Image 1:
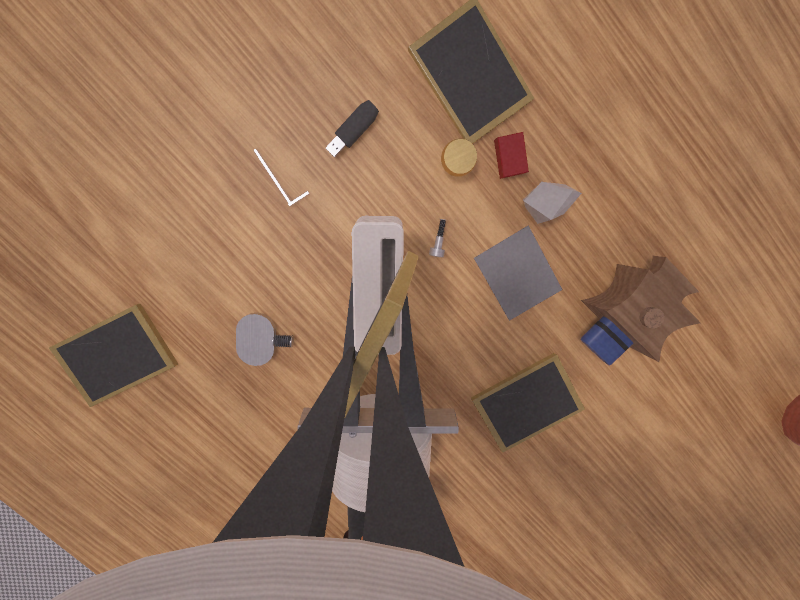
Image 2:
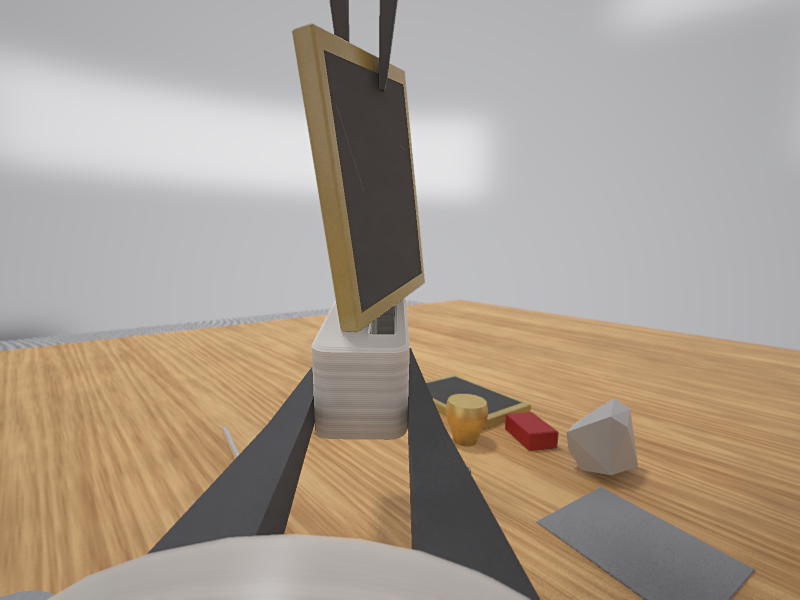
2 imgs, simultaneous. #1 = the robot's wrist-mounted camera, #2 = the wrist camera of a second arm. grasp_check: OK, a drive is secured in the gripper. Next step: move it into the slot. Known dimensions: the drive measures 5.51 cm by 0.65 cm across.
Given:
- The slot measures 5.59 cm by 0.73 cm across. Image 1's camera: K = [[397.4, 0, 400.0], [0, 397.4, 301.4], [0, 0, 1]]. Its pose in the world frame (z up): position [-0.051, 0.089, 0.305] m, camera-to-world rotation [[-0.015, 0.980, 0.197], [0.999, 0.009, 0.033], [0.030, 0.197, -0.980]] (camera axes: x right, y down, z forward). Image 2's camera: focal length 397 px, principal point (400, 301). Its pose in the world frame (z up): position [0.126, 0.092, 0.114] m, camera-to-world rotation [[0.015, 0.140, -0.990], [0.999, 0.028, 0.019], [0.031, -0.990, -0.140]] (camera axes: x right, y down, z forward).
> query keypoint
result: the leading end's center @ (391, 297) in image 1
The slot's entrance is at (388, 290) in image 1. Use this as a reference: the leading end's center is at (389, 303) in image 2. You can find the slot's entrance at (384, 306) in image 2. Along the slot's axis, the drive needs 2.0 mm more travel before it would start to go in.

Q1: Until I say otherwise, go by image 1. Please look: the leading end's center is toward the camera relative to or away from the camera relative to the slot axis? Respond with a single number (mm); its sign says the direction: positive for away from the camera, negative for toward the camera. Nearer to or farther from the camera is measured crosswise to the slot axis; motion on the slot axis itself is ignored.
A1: 3.6
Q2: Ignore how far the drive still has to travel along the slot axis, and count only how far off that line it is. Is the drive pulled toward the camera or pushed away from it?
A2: pushed
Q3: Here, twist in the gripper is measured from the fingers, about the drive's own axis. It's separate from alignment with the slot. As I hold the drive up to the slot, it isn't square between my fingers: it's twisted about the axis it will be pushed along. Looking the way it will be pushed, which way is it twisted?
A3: Clockwise
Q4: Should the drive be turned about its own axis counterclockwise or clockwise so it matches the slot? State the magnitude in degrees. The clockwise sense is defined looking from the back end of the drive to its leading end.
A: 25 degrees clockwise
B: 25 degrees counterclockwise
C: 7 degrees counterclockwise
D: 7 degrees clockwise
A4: B
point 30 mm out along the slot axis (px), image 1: (387, 309)
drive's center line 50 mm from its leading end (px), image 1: (375, 335)
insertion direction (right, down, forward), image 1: [-0.02, -0.33, 0.94]
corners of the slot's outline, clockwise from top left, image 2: (378, 287), (395, 287), (394, 333), (369, 333)
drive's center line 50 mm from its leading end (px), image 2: (370, 152)
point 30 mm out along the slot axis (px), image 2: (385, 221)
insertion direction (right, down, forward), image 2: [-0.02, 0.96, 0.28]
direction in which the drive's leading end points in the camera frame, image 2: [0.11, 0.95, 0.28]
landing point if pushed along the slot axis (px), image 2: (389, 309)
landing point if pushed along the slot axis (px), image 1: (391, 296)
